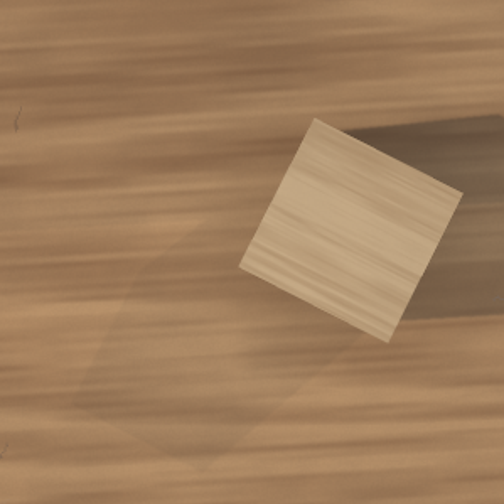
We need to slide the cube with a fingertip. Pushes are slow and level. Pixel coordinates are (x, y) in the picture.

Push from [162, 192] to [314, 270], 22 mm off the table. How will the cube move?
It slides, and turns counterclockwise by about 55° (seen from above).
